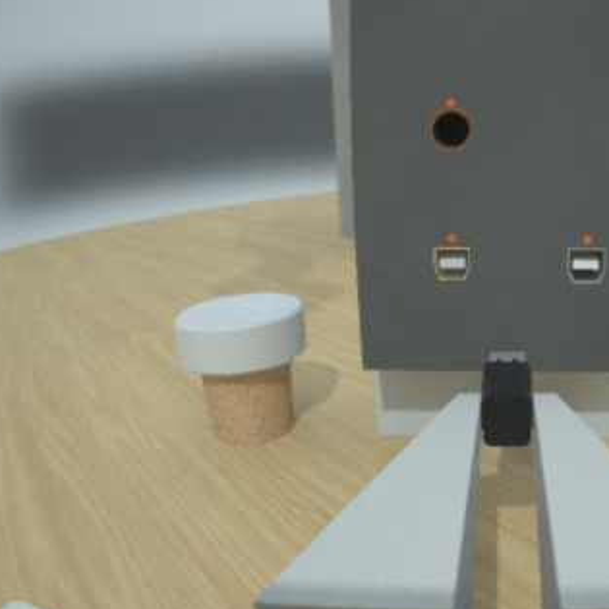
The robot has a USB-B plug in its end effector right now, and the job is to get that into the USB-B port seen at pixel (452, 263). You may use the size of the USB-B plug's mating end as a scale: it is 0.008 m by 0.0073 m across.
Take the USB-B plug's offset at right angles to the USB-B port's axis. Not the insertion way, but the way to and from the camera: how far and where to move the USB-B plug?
18.0 mm closer to the camera
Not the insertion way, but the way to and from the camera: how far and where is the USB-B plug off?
18.0 mm too far from the camera
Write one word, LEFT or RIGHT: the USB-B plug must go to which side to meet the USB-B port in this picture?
LEFT
